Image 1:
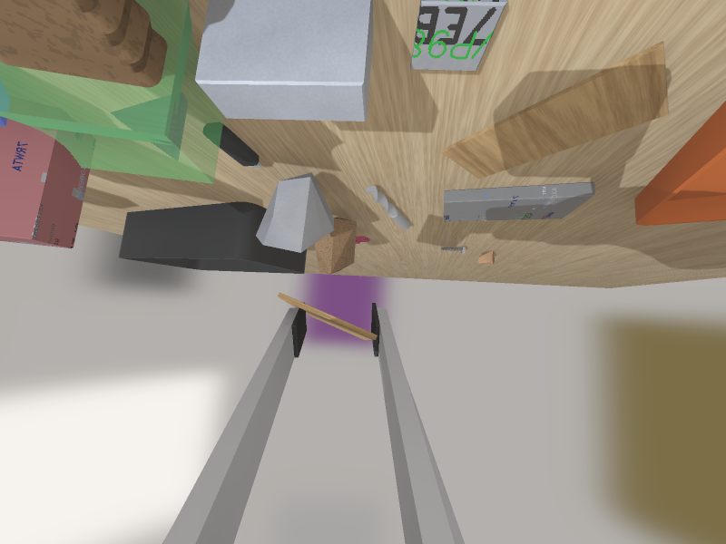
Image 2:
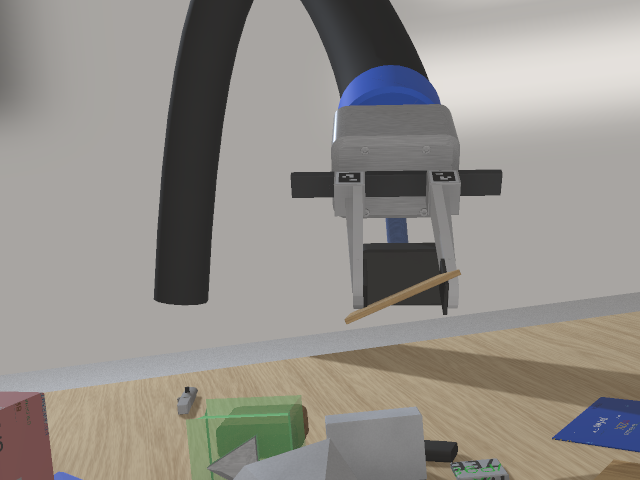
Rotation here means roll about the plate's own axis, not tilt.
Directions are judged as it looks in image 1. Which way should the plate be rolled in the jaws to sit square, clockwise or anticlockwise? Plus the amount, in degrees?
23° anticlockwise
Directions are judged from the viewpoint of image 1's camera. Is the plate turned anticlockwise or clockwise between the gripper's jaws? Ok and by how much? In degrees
23° clockwise
